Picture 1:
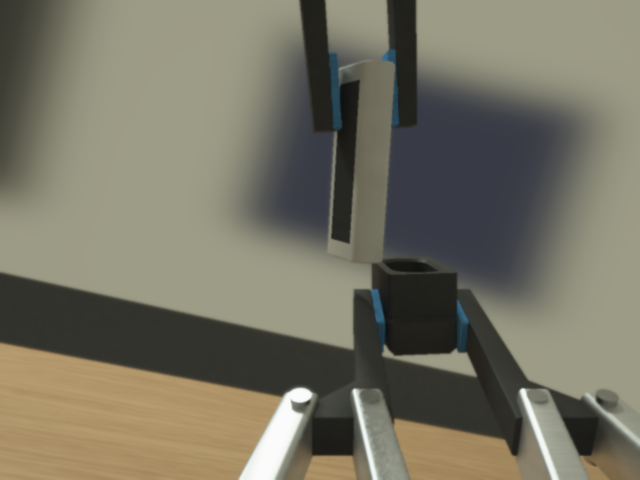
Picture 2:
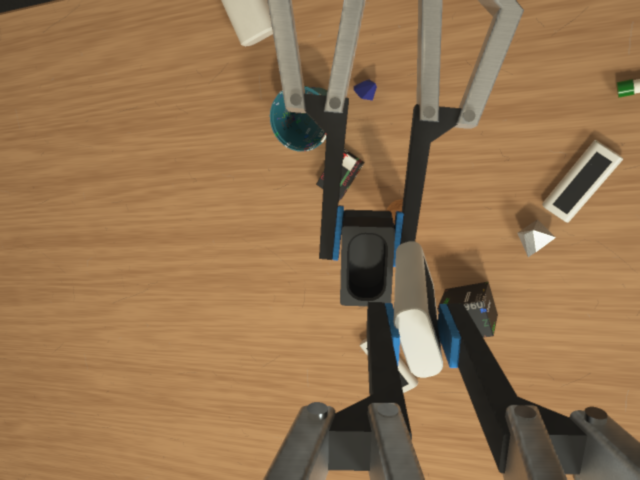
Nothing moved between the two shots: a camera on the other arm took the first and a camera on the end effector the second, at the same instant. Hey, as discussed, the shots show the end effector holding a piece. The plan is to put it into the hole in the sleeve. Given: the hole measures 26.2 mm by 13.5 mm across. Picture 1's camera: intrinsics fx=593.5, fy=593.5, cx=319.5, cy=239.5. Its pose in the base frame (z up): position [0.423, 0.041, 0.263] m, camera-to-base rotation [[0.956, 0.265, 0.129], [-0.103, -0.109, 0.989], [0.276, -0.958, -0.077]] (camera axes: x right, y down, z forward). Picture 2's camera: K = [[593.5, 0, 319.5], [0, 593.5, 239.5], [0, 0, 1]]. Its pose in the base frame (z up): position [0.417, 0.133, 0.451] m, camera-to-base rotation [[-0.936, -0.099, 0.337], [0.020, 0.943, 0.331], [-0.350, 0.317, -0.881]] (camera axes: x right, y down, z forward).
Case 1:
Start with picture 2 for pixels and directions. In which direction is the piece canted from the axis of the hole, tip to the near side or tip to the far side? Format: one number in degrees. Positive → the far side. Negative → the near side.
1
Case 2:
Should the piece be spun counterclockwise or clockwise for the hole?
Clockwise
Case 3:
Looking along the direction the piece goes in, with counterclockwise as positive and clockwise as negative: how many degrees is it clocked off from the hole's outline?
20°
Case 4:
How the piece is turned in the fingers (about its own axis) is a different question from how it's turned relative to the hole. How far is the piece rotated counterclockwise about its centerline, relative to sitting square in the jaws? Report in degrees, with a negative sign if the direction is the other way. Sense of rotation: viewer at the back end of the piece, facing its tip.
20
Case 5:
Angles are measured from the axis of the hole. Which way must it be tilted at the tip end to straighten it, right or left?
left
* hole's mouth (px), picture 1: [411, 264]
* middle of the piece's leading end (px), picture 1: [353, 257]
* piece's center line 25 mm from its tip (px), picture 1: [358, 174]
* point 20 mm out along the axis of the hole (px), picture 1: [410, 199]
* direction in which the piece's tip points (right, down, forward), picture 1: [-0.06, 0.99, 0.11]
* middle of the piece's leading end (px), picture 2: [415, 269]
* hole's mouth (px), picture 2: [366, 267]
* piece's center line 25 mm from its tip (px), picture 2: [416, 297]
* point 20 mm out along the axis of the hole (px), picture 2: [367, 289]
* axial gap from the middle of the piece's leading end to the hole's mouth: 2.8 mm
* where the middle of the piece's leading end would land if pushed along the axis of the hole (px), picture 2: [414, 266]
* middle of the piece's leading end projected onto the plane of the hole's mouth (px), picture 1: [353, 267]
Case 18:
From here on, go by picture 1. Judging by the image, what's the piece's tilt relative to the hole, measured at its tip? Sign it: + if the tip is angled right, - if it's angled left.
-4°
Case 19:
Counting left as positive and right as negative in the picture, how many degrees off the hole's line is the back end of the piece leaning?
-4°
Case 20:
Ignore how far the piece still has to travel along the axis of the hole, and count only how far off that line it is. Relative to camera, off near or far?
Near
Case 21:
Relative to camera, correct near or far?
Far
